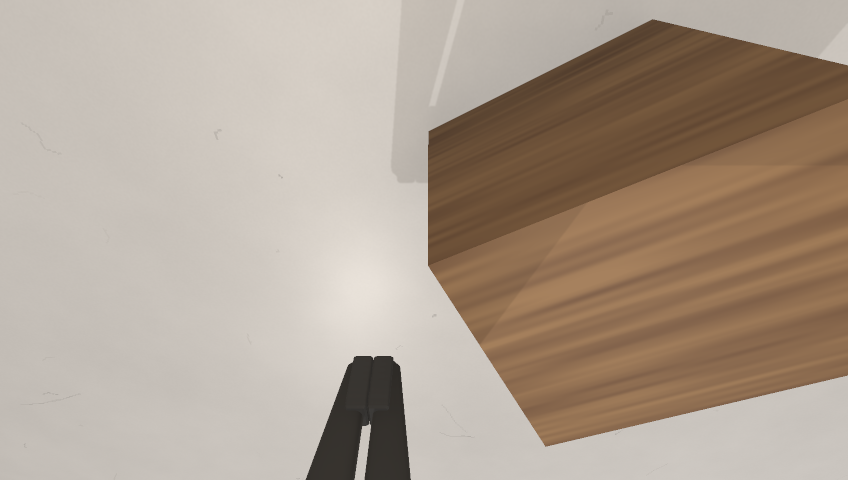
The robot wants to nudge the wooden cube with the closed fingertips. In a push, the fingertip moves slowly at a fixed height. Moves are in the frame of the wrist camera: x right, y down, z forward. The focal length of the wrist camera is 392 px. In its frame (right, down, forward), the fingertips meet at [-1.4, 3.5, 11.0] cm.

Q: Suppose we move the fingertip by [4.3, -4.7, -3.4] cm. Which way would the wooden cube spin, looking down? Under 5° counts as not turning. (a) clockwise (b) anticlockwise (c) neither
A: a
